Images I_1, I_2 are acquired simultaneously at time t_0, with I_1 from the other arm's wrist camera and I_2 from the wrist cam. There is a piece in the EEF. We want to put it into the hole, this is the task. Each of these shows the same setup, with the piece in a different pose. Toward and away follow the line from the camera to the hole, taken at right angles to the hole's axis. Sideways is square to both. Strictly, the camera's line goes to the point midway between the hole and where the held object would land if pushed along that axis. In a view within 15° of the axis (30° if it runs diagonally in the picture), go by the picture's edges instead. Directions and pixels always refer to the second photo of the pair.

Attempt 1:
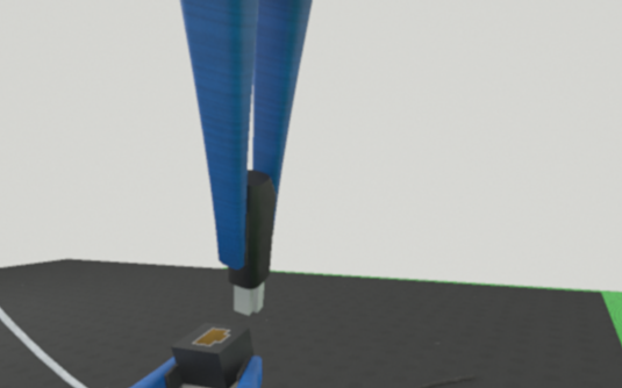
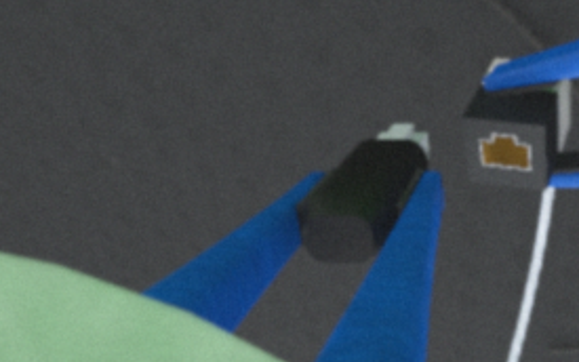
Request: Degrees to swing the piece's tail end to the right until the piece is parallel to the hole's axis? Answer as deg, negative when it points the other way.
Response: -1
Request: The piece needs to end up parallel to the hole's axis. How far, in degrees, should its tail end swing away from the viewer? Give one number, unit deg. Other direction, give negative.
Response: 21
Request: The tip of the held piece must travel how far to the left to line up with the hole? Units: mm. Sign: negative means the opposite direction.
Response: -23.2
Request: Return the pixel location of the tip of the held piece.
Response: [405, 144]

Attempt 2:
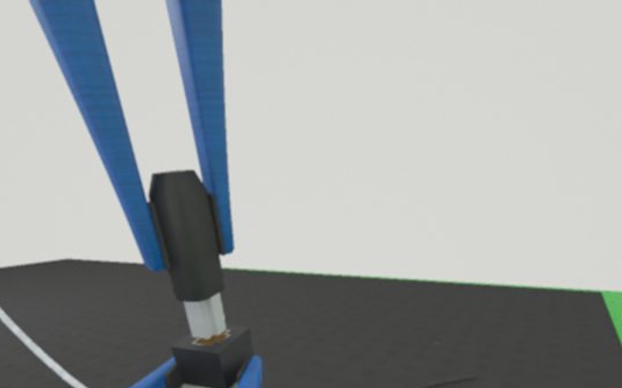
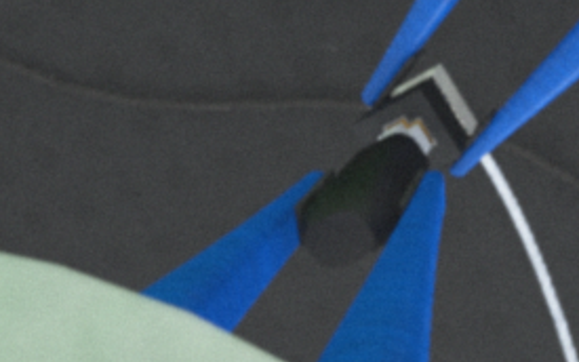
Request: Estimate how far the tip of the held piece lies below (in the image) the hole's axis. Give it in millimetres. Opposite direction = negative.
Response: 0.1
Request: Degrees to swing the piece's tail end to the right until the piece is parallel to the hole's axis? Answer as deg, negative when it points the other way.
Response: 0
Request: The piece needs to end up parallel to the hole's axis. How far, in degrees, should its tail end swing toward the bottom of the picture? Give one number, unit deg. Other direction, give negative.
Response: 0
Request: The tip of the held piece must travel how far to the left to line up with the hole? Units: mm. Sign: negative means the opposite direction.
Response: 0.1
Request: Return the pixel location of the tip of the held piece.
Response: [405, 144]

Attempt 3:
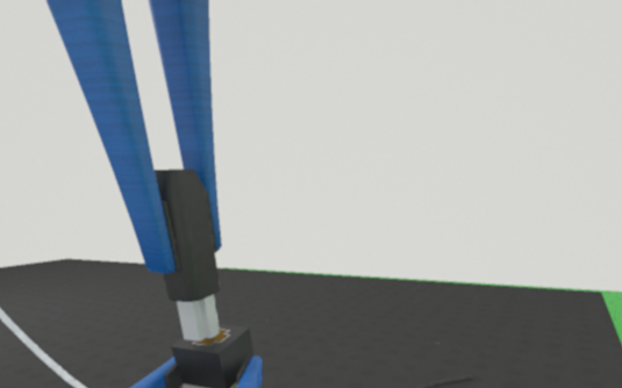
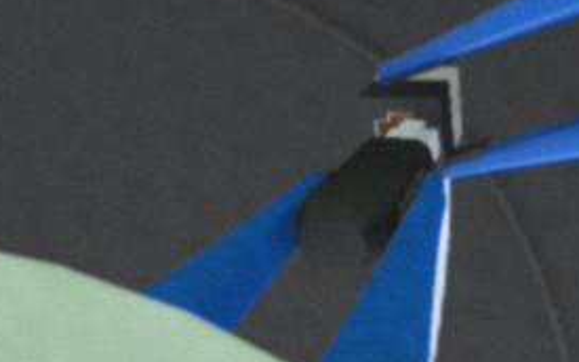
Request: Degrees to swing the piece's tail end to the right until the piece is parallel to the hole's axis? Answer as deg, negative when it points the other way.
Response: 4
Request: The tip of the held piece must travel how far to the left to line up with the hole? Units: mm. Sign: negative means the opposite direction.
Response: 3.7
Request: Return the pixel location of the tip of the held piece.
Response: [416, 140]

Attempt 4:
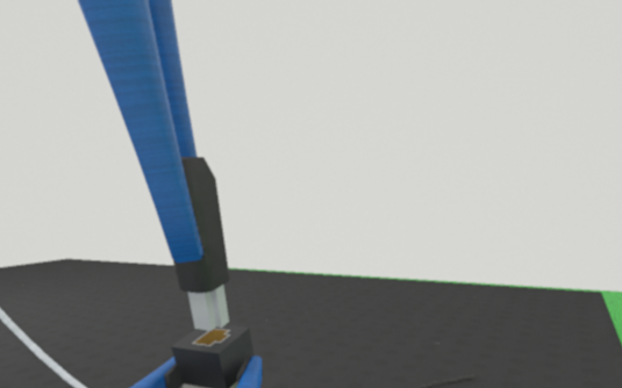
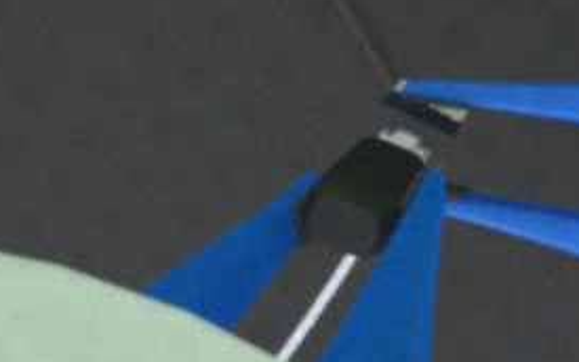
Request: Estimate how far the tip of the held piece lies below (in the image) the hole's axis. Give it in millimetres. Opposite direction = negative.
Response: -1.5
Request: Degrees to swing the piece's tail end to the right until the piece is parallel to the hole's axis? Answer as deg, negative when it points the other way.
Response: -1
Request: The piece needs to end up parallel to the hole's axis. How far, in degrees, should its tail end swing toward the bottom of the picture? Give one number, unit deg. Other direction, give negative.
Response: 3
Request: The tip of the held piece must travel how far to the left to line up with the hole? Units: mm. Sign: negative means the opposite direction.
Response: 0.8
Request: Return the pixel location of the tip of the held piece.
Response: [399, 153]

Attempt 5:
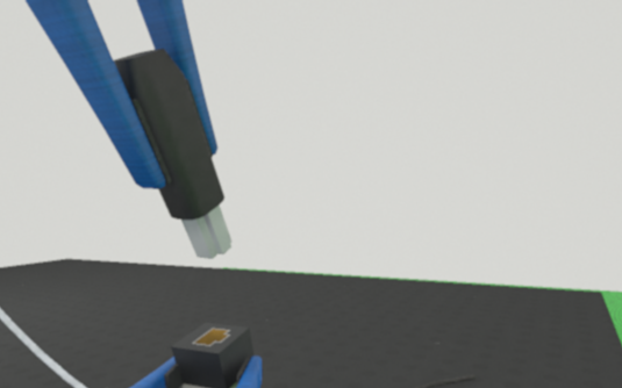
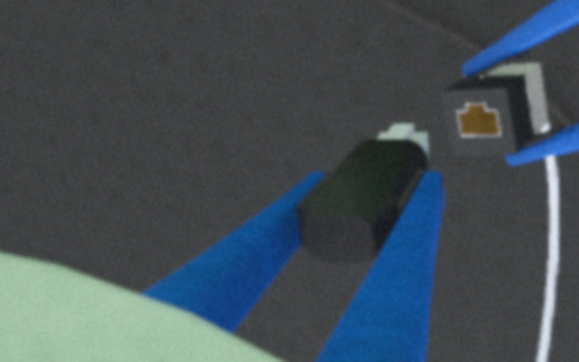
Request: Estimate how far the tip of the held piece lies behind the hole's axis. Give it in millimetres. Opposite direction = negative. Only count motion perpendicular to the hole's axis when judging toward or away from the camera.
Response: 2.7
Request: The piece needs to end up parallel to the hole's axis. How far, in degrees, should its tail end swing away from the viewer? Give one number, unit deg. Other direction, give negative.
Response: 14
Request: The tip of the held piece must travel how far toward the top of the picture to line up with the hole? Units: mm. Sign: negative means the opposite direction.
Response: -7.2
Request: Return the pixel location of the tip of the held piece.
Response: [405, 144]
